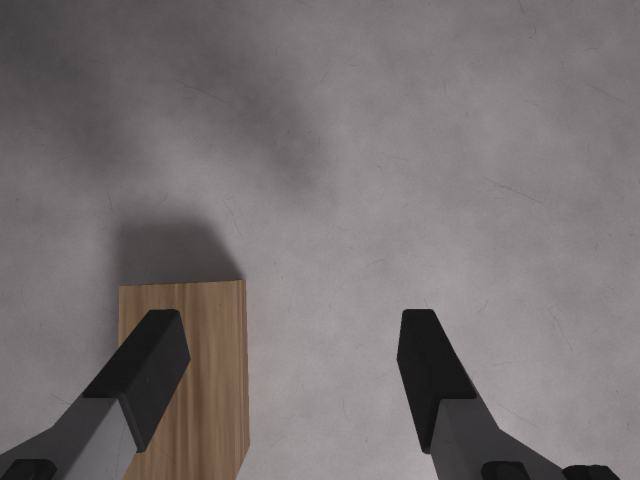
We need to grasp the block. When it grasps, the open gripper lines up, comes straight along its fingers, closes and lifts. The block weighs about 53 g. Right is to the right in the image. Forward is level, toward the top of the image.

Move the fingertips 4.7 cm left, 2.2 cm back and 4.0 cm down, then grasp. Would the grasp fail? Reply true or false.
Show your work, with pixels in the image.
Open fingertips: (117, 366) and (270, 367)
Their height above the table: 1.3 cm
Way in: clear.
The fingers overlap it by 1.8 cm from their tips.
Width at the pads: 4.6 cm
Once gripped, the pads press on it head-on.
Weight: about 53 g
Center of mass: (188, 370)
The pads can hold that.
Answer: false

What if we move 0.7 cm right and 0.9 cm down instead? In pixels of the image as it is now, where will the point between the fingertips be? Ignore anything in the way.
(315, 330)

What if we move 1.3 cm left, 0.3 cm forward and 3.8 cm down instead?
(270, 310)

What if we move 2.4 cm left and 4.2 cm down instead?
(247, 315)

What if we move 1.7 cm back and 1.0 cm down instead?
(294, 380)

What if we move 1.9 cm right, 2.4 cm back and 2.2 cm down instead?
(347, 388)

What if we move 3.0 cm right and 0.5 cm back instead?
(388, 352)

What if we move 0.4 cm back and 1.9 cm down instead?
(297, 336)

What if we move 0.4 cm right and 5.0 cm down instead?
(310, 313)
